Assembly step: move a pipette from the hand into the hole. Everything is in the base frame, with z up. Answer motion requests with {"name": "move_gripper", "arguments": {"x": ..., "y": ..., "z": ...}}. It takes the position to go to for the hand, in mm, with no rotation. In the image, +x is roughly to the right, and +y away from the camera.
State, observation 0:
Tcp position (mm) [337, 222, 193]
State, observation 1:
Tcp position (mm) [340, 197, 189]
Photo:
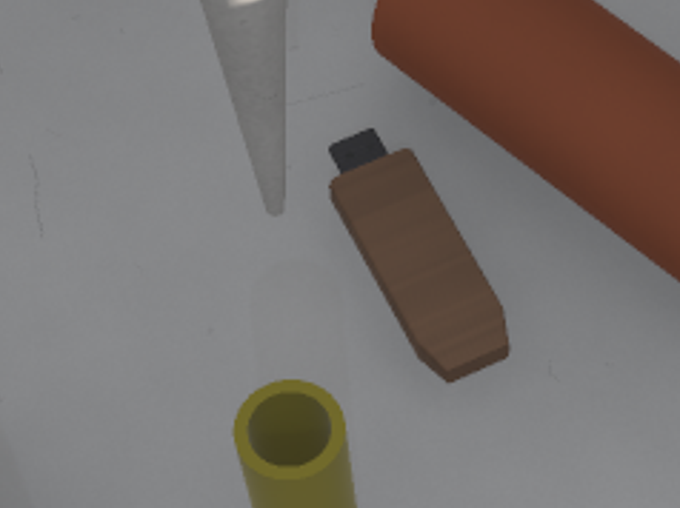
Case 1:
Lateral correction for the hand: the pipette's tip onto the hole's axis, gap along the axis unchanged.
{"name": "move_gripper", "arguments": {"x": 338, "y": 193, "z": 189}}
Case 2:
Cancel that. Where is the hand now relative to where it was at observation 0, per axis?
[3, -25, -4]
